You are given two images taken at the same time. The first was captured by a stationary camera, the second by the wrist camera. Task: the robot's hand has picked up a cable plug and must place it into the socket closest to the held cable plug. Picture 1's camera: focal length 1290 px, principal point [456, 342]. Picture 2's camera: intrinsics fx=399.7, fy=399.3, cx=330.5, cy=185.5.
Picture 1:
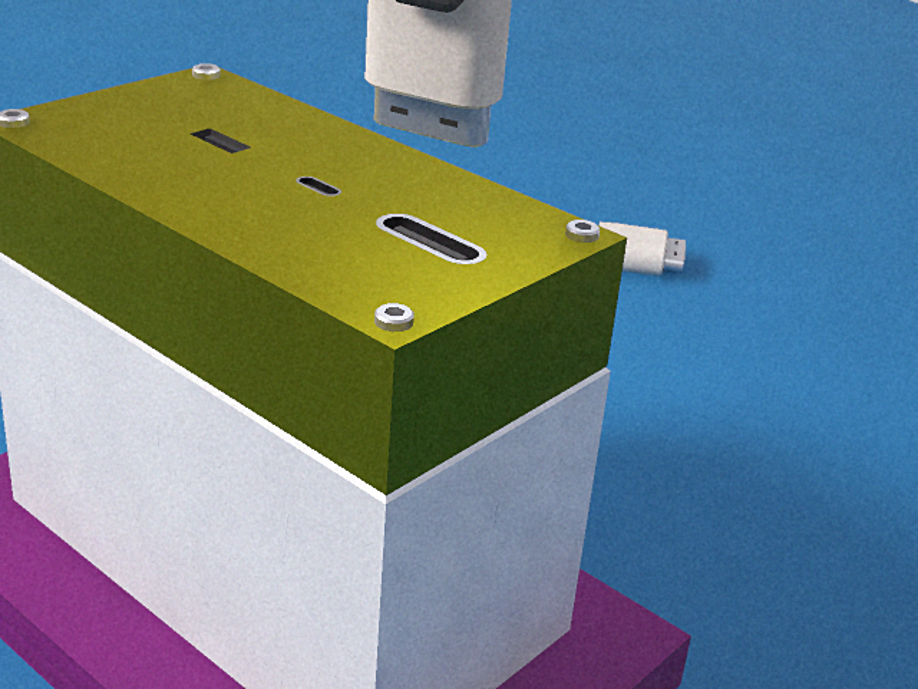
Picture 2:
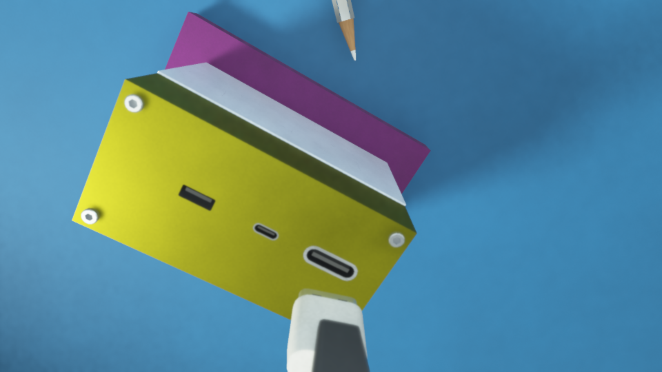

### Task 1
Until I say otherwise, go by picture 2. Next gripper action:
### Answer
Roll the cable plug 16° clockwise, as seen from its rear end. Shift the cable plug 0.9 mm right and 1.8 mm towards the camera. Then push it straight in.
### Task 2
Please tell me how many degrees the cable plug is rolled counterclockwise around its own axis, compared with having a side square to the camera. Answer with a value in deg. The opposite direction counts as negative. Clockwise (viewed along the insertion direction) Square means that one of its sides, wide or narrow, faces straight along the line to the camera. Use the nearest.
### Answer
-13
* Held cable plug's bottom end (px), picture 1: [430, 131]
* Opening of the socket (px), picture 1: [430, 238]
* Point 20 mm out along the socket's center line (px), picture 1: [438, 122]
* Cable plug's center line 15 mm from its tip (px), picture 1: [436, 36]
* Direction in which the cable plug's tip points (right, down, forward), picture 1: [-0.08, 0.86, 0.50]
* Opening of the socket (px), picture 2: [330, 263]
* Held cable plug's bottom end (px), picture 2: [327, 298]
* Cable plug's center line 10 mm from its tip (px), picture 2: [327, 318]
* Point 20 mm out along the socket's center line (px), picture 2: [330, 295]
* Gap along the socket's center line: 19.2 mm
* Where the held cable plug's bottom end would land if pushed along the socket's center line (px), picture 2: [328, 267]
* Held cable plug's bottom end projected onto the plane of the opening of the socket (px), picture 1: [422, 241]
